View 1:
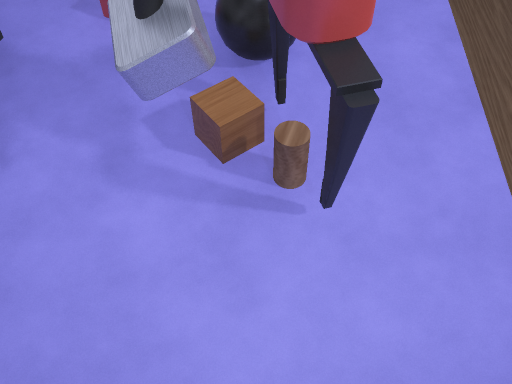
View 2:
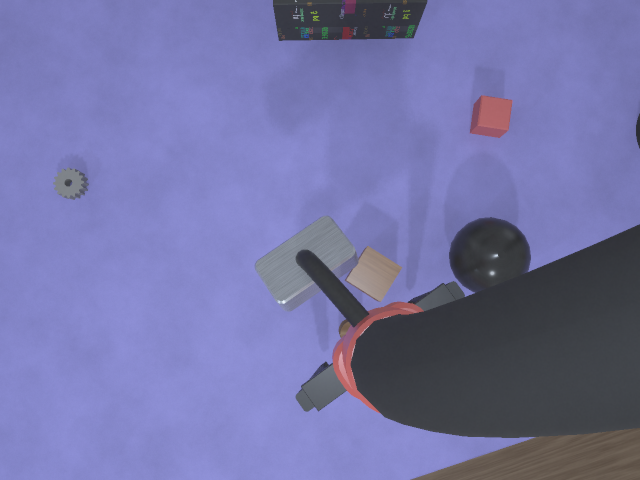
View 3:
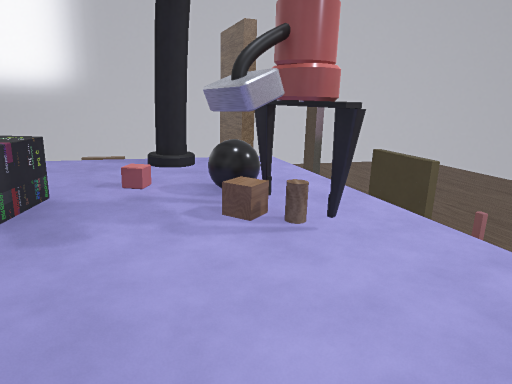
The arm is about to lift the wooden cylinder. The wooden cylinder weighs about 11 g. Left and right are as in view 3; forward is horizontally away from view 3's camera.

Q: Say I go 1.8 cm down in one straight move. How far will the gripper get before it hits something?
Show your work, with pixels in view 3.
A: Path of the gripper's tip: (296, 204) to (295, 220)
Height above the table: 1.3 cm to -0.5 cm
After 1.4 cm, a finger hits the table at (266, 205).
Answer: About 1.4 cm
